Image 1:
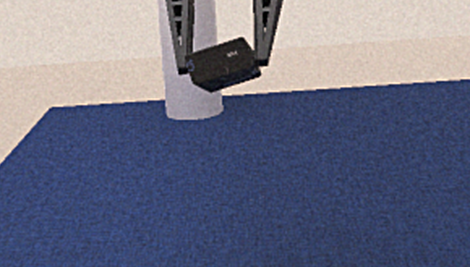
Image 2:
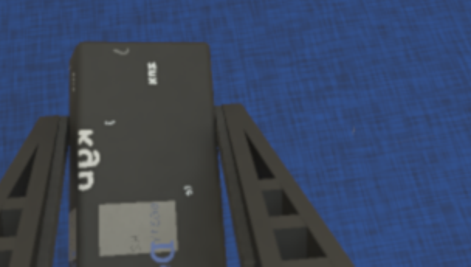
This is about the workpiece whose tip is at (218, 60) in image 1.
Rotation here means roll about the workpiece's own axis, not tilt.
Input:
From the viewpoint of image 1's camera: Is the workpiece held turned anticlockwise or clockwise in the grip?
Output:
Anticlockwise
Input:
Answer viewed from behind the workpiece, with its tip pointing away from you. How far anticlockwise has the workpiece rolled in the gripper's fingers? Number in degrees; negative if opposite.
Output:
-12
